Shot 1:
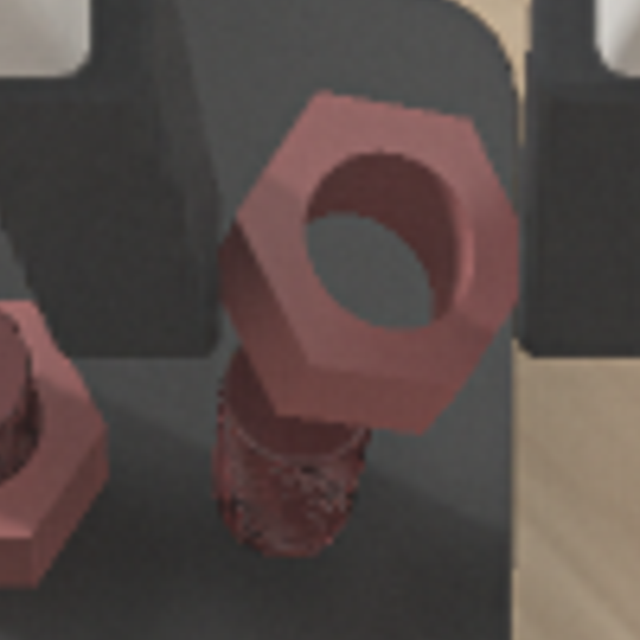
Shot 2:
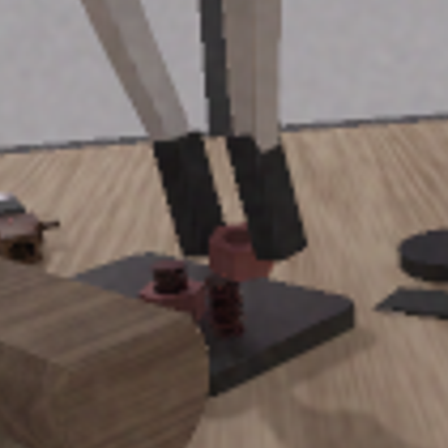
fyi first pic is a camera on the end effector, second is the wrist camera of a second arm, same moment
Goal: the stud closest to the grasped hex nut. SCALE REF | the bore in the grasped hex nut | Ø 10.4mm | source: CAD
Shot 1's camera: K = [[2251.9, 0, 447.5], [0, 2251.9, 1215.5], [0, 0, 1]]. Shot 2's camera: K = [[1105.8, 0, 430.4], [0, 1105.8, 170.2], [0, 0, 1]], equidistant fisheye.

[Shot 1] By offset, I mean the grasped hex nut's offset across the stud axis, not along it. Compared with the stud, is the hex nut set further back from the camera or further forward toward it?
Further back

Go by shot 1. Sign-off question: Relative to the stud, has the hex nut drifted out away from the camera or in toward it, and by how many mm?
Out away from the camera, 5.5 mm

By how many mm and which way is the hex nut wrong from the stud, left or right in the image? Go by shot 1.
2.4 mm right

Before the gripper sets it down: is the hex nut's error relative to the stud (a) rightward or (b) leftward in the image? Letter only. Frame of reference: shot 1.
a

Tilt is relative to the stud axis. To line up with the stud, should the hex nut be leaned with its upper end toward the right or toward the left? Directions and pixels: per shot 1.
Its upper end should be leaned toward the left.

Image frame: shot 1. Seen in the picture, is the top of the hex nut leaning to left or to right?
right

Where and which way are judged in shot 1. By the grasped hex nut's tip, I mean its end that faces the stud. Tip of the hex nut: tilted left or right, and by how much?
Left by 10°
